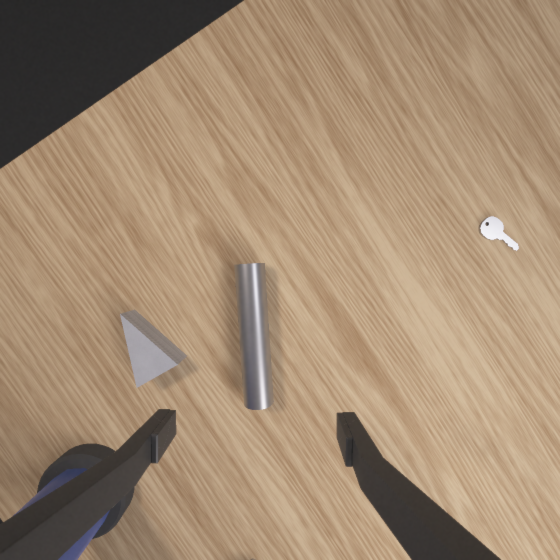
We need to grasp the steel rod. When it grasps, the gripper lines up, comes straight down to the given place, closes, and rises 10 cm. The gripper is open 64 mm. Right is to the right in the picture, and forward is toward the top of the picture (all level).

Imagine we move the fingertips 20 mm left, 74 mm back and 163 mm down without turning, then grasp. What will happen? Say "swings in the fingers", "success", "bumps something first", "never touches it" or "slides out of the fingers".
slides out of the fingers
